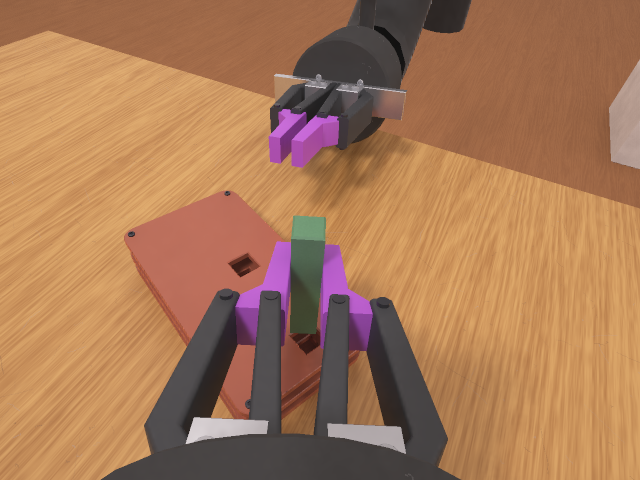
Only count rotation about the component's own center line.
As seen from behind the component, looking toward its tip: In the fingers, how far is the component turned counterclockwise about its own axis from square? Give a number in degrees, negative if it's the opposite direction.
0
